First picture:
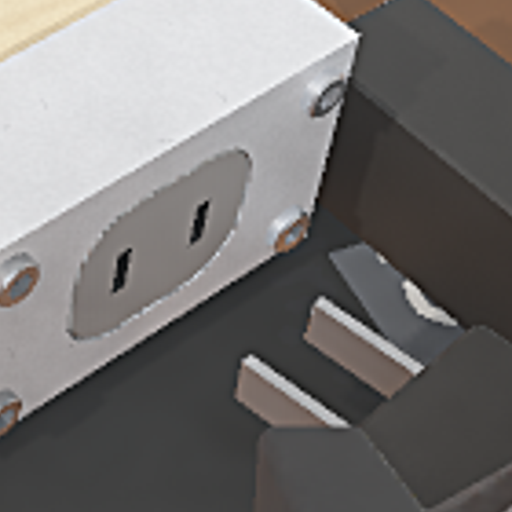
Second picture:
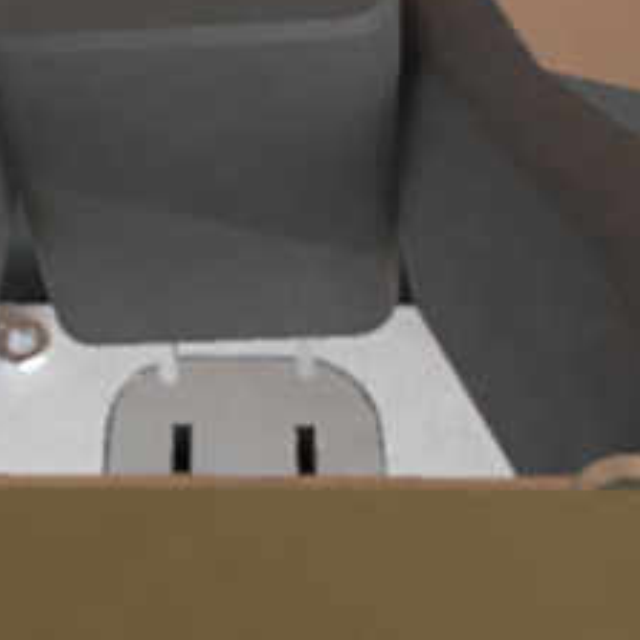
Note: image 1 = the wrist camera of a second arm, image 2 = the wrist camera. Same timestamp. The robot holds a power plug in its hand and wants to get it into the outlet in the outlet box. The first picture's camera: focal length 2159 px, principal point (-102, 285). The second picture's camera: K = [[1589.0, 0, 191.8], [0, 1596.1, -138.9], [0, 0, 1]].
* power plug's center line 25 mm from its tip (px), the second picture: (217, 203)

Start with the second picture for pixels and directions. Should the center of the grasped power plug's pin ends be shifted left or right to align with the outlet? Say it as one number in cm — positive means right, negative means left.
+0.09
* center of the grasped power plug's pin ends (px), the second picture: (238, 350)
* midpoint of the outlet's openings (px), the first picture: (160, 246)
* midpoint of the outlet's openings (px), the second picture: (244, 456)
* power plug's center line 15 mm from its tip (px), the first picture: (382, 420)
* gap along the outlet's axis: 1.85 cm

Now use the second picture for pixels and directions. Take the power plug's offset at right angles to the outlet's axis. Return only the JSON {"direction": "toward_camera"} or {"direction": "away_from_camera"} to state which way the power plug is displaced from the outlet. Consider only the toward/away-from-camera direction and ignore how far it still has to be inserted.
{"direction": "away_from_camera"}

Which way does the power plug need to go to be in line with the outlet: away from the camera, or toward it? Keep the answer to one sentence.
It needs to go toward the camera.
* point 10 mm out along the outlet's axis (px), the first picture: (220, 298)
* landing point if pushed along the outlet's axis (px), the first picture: (165, 249)
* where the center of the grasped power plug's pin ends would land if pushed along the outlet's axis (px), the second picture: (235, 446)
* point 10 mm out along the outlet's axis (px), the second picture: (246, 407)
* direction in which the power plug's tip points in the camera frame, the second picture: [0.09, 0.71, 0.70]

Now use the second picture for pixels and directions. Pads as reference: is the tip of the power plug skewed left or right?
right

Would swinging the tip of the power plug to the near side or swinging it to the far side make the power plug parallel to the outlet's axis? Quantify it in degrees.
2 degrees to the near side
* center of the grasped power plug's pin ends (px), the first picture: (276, 345)

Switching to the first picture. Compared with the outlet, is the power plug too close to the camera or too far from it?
Too far
